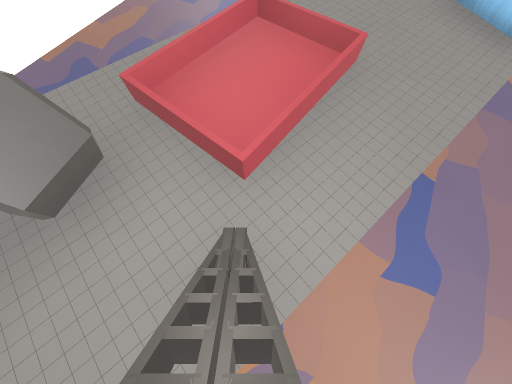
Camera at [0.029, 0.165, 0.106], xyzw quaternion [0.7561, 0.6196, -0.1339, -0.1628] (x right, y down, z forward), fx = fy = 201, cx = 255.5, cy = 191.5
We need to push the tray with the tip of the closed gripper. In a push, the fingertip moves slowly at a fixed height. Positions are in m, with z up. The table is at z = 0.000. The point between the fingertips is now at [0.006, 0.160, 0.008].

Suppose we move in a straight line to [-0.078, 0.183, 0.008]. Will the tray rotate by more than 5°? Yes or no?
No

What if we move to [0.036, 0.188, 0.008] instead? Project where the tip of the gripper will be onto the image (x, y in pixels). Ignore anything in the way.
[309, 287]
